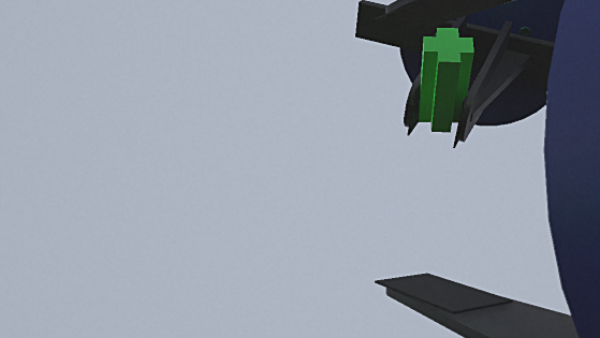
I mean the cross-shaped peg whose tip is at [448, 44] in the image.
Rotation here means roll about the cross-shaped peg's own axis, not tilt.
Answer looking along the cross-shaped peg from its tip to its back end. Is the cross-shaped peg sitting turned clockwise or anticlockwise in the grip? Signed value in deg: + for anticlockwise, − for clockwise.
18
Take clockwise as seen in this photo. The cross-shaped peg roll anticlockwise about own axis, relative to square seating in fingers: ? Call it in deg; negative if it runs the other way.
18
